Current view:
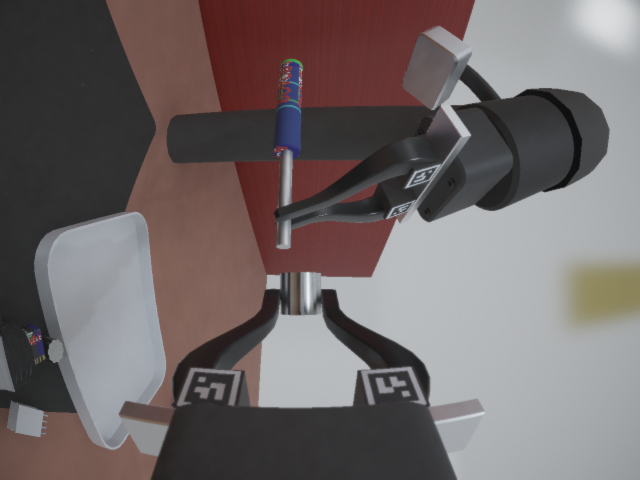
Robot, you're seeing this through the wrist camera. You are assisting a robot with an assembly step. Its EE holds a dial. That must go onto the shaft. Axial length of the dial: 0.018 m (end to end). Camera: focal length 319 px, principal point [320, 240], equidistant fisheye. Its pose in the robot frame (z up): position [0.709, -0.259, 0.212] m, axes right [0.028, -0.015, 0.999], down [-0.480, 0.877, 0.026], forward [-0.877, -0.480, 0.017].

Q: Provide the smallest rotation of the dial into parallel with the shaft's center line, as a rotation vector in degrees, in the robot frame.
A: [0, 0, -10]

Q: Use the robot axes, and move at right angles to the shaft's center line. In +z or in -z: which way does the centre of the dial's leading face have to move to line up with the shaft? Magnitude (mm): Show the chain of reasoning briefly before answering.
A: Move right ≈ -7.8 mm, along [-0.06, -0.04, 1.00]
Move away from the camera ≈ -1.6 mm, along [-0.99, -0.15, -0.06]
z: -7.8 × 1.0 + -1.6 × -0.06 = -7.7 mm
Answer: -z, 7.7 mm

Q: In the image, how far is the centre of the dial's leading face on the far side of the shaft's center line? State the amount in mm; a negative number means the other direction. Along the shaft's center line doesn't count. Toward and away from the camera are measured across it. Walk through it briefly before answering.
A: Leading end at [300, 273], shaft at [283, 246]
Gap along the axis ≈ 12.2 mm
Pushed straight on, it lands at [300, 248]
Its miss has a component of 1.1 px away from the camera
Scale that way ≈ 0.68 px/mm
Offset = 1.1 / 0.68 = 1.6 mm
Answer: 1.6

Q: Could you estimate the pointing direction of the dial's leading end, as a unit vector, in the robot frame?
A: [0.32, -0.95, -0.04]

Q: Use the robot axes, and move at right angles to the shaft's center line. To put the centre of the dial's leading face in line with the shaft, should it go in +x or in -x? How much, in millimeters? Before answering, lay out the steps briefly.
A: Move right ≈ -7.8 mm, along [-0.06, -0.04, 1.00]
Move away from the camera ≈ -1.6 mm, along [-0.99, -0.15, -0.06]
x: -7.8 × -0.06 + -1.6 × -0.99 = 2.1 mm
Answer: +x, 2.1 mm

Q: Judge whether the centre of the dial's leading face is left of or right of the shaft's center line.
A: right

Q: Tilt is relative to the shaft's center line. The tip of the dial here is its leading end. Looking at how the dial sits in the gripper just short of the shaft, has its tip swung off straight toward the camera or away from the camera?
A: Its tip has swung 10° toward the camera.

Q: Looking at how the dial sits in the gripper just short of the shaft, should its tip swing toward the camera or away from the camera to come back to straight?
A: Its tip should swing 10° away from the camera.

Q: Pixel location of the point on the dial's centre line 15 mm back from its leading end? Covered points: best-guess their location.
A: [300, 306]

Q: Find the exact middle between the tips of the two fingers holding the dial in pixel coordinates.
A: [300, 291]

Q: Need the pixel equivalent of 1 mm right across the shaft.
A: 2.2
